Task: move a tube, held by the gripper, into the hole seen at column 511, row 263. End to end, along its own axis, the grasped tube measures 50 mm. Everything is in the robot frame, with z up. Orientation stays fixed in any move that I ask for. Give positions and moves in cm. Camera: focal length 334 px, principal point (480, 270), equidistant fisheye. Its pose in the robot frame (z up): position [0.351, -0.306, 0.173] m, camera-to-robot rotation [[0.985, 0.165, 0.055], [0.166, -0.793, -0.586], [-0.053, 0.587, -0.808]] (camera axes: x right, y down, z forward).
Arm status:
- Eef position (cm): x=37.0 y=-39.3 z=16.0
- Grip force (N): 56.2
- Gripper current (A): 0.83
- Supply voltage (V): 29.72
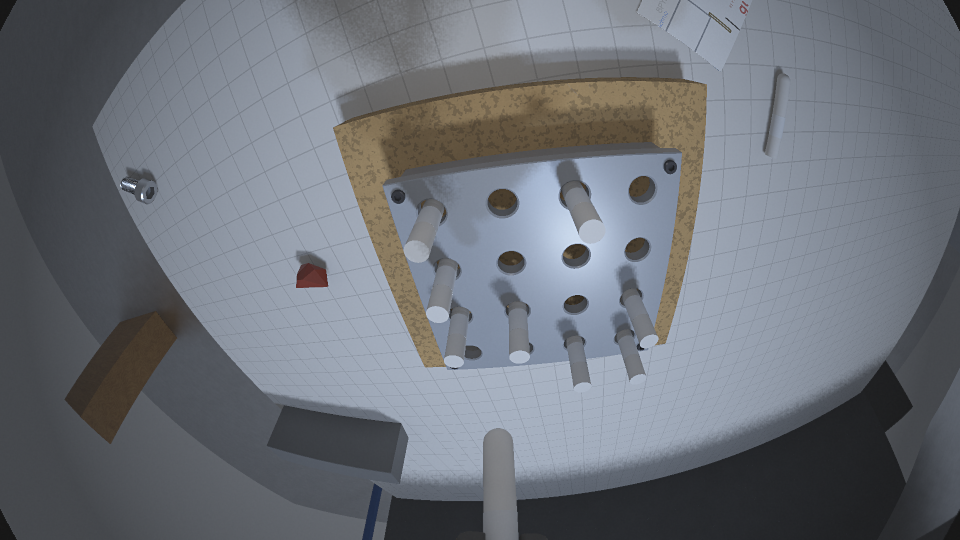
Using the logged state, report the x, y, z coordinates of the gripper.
x=37.0 y=-39.3 z=16.0
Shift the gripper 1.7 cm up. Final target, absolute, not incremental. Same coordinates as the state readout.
x=37.0 y=-39.3 z=17.7
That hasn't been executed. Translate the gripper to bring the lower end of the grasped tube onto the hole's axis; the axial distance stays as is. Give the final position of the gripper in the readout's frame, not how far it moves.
x=37.3 y=-38.3 z=16.0
